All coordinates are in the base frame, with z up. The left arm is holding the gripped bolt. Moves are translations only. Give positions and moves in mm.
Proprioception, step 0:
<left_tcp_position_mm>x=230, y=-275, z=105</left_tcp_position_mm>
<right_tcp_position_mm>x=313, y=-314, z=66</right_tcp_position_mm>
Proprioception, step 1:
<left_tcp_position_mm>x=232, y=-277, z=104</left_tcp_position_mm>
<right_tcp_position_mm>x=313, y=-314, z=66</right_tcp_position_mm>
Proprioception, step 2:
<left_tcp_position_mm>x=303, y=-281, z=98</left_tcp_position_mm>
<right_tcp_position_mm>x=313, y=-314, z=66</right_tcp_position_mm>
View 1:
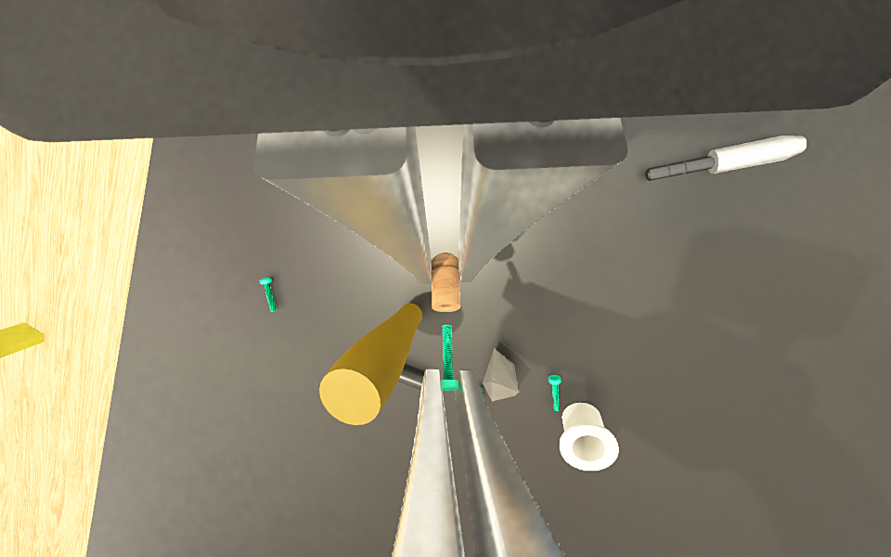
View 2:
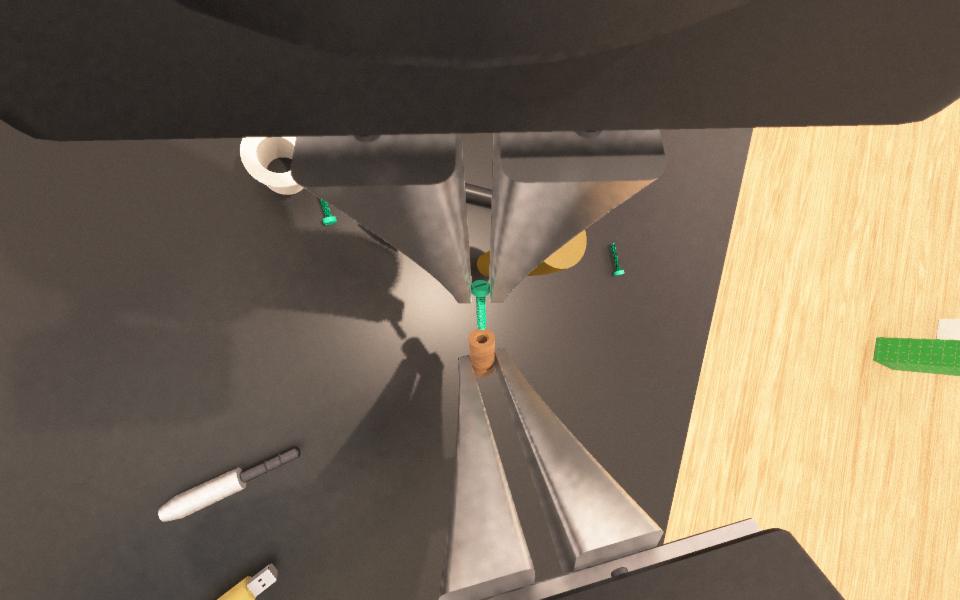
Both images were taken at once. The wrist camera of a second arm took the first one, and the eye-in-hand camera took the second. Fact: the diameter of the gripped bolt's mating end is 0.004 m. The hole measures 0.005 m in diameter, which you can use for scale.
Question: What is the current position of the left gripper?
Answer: x=303, y=-281, z=98
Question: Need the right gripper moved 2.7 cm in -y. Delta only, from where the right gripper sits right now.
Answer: x=0, y=-27, z=0
